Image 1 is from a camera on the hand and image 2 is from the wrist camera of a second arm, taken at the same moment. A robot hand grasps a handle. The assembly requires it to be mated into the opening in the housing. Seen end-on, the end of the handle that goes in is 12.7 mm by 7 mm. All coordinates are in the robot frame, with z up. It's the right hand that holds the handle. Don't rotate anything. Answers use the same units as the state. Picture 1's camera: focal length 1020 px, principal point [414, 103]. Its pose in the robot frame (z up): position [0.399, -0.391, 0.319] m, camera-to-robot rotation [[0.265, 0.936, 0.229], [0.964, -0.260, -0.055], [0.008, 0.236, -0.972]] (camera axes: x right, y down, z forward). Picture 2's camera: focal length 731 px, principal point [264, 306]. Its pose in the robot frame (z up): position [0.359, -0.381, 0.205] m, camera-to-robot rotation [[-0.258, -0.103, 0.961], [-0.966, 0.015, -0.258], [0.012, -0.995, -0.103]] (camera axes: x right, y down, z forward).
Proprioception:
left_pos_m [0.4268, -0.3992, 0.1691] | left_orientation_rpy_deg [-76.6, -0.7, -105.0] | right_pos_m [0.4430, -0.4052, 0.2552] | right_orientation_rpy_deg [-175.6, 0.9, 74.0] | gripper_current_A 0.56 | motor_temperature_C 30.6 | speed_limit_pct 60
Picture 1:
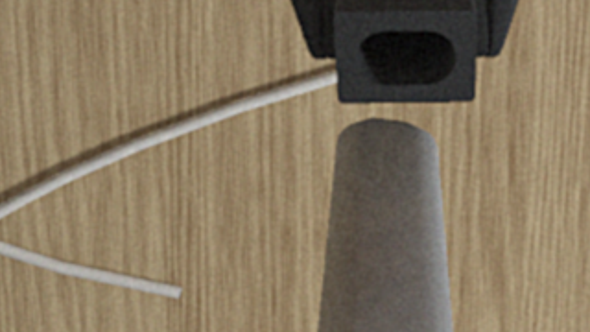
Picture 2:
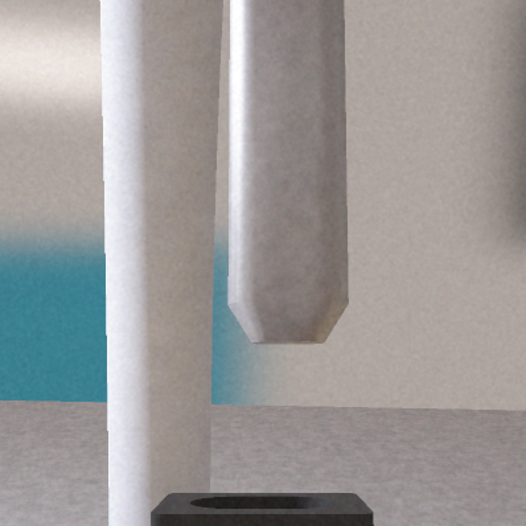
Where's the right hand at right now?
[0.4430, -0.4052, 0.2552]
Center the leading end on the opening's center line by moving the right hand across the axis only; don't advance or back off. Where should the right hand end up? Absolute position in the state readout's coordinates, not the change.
[0.4404, -0.4017, 0.2559]
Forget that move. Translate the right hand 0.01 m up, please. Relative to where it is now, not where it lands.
[0.0000, 0.0000, 0.0100]
